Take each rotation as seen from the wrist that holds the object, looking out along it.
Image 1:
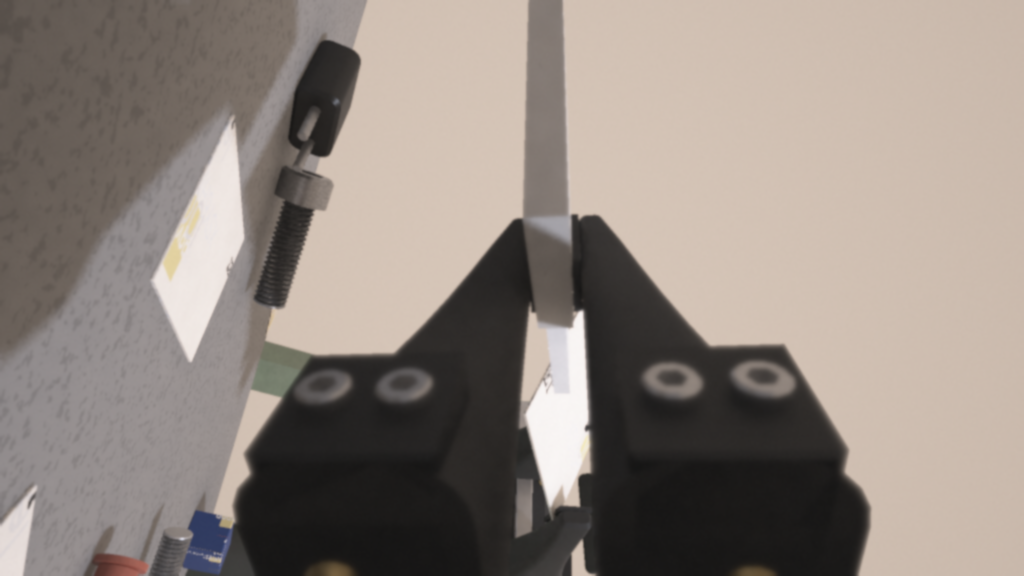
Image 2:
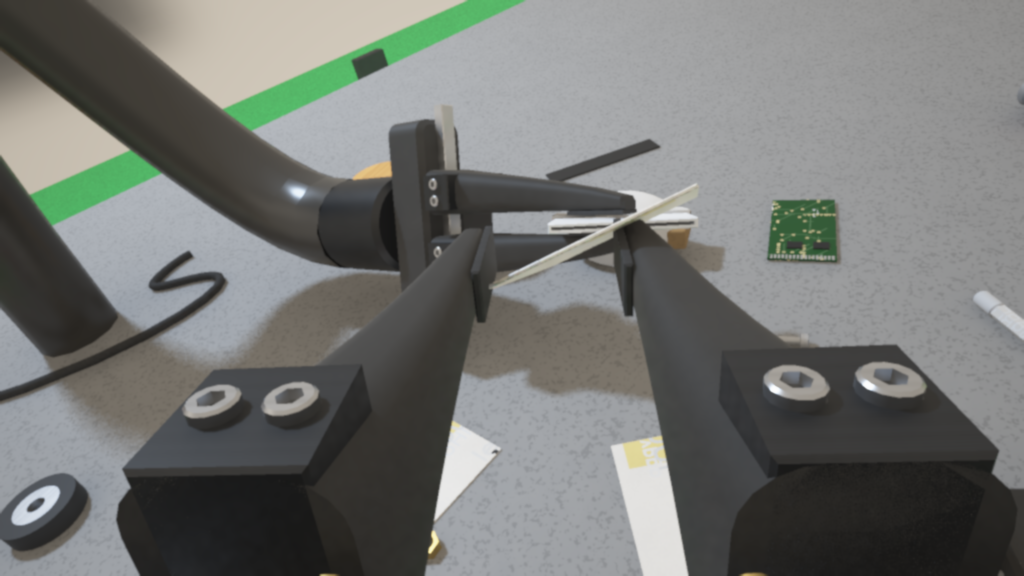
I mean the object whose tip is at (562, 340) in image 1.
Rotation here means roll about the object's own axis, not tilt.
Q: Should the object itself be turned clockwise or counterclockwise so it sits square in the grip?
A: Clockwise
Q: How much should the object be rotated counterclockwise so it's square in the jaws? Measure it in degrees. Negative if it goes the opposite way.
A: -23
